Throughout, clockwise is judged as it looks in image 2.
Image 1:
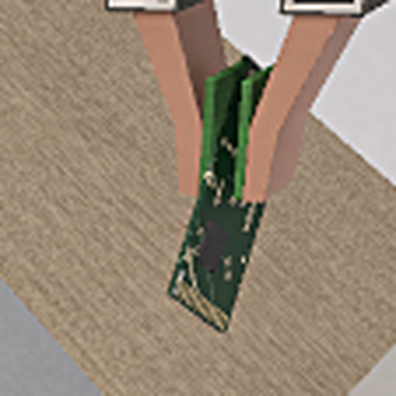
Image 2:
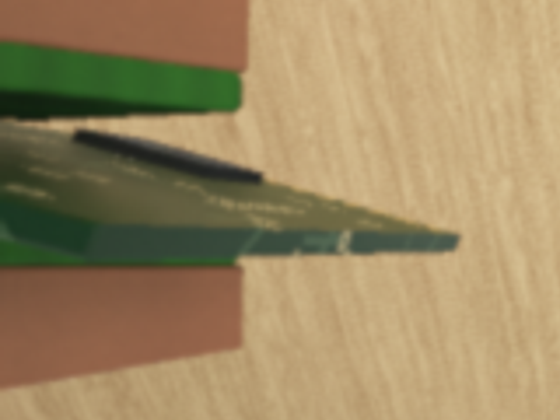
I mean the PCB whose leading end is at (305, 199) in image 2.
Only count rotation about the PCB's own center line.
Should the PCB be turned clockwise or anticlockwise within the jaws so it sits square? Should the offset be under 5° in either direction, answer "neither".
anticlockwise

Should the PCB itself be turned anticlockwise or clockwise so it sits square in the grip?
anticlockwise
